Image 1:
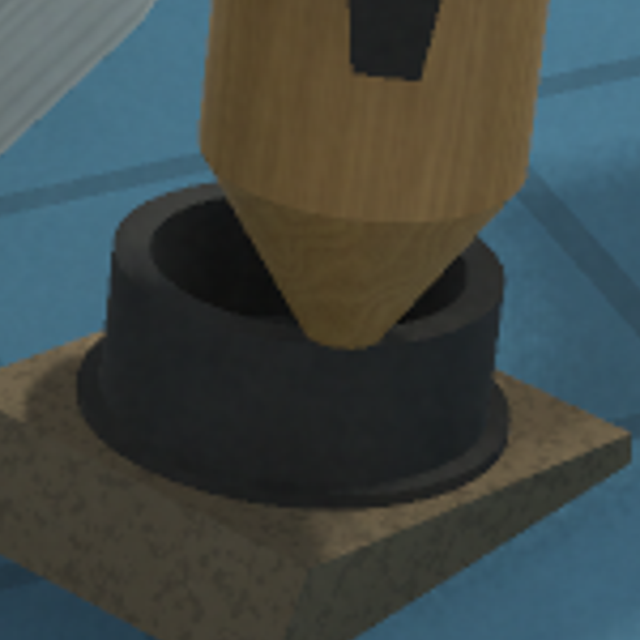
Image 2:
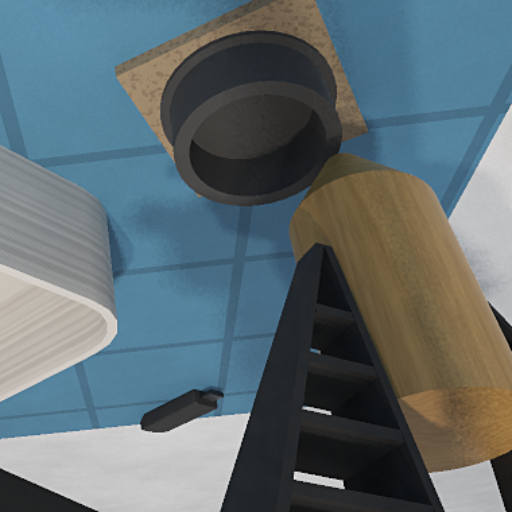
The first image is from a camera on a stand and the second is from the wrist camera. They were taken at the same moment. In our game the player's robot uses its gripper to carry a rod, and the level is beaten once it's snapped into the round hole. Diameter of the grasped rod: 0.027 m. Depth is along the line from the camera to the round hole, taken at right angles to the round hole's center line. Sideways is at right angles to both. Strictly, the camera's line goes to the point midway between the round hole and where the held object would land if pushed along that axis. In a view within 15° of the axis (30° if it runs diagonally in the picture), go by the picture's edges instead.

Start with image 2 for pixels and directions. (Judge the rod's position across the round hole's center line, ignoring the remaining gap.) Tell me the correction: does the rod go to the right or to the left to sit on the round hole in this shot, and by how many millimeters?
To the left, 14.9 millimeters

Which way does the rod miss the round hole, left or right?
right

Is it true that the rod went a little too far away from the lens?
Yes

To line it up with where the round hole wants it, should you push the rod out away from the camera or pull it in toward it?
Pull in

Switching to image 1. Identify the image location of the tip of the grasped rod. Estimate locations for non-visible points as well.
(342, 331)

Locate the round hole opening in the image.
(309, 259)

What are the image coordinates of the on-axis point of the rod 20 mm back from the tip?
(367, 110)

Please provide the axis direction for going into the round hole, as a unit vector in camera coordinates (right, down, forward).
[-0.08, 0.89, 0.45]

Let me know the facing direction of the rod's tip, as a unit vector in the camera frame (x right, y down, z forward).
[-0.08, 0.89, 0.45]

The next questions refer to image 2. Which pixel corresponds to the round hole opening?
(256, 148)

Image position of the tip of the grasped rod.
(340, 164)

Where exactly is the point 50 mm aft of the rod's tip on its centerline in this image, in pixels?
(420, 384)

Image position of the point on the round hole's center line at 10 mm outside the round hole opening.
(265, 182)

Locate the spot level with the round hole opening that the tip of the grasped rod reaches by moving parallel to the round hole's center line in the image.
(338, 158)

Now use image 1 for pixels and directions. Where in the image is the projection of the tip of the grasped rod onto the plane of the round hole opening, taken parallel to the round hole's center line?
(339, 349)
